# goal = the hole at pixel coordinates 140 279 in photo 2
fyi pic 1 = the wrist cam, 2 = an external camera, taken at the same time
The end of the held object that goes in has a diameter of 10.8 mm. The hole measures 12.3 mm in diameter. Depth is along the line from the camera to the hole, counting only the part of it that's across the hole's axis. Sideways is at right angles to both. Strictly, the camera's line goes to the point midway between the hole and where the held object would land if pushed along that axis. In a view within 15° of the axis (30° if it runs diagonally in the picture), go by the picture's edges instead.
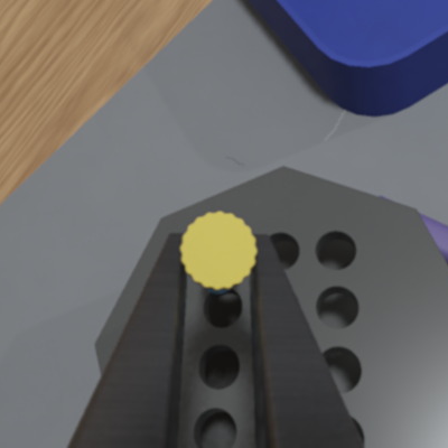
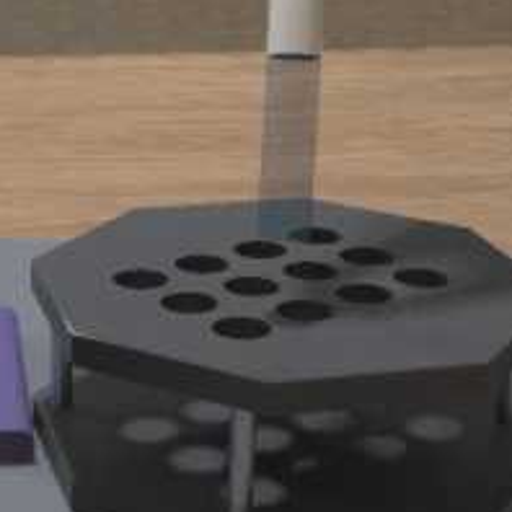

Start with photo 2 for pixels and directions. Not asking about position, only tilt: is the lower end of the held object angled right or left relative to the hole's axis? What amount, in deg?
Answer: Left, 2°

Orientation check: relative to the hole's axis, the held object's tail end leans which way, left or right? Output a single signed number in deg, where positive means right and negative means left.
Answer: 2

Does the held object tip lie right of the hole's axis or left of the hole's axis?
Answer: Right

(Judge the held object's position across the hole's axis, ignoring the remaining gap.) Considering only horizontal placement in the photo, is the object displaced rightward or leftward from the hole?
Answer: It's displaced rightward.

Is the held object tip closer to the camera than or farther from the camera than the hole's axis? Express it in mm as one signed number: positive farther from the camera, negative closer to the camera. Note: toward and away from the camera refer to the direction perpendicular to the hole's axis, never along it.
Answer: -17

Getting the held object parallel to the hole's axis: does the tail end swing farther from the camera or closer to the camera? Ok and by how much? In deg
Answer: Closer, 21°

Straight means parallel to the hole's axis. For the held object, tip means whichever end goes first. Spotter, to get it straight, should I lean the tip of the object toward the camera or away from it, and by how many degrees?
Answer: Away from the camera, 21°
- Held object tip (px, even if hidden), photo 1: (218, 274)
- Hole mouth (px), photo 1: (335, 250)
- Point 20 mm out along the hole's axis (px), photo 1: (328, 225)
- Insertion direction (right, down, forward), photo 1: [0.25, 0.53, 0.81]
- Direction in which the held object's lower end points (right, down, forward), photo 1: [0.01, 0.30, 0.95]
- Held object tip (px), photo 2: (283, 238)
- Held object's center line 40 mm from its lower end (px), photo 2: (294, 43)
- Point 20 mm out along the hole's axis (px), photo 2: (142, 191)
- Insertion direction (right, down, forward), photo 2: [-0.01, 0.94, 0.34]
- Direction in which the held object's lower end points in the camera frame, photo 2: [-0.06, 1.00, -0.01]
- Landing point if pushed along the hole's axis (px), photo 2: (279, 311)
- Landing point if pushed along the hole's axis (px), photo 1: (231, 291)

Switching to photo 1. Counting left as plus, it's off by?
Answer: 34 mm
